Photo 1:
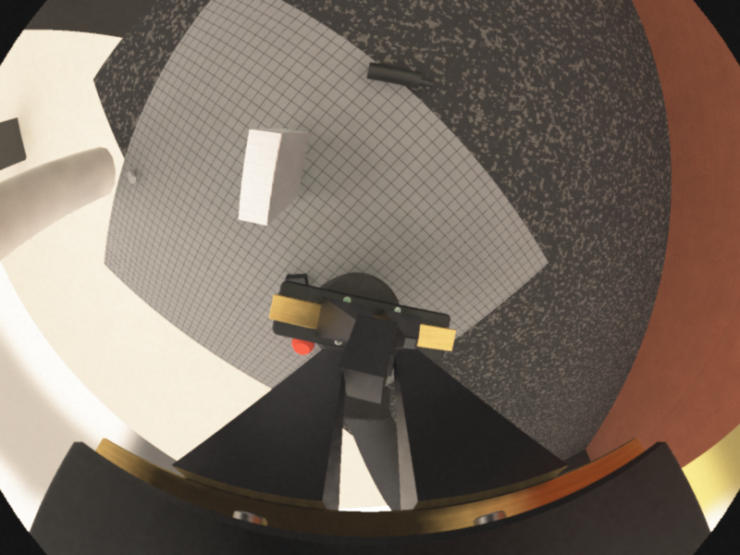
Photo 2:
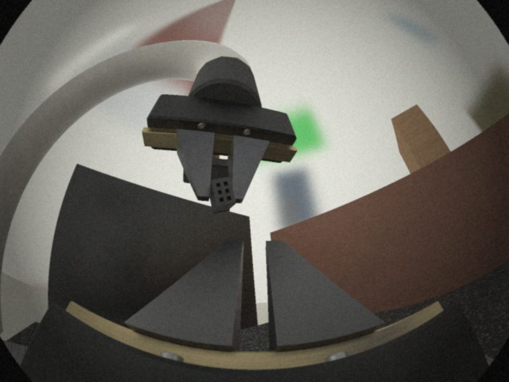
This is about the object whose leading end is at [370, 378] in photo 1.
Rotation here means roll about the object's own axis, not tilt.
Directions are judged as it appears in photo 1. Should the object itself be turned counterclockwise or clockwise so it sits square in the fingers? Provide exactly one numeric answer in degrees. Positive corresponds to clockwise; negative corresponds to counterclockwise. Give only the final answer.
-15

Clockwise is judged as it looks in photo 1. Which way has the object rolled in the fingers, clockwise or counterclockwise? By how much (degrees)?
15 deg clockwise

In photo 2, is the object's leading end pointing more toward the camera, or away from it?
toward

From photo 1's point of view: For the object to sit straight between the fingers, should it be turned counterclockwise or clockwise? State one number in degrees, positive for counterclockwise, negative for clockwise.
15

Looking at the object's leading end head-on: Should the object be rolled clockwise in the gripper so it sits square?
yes
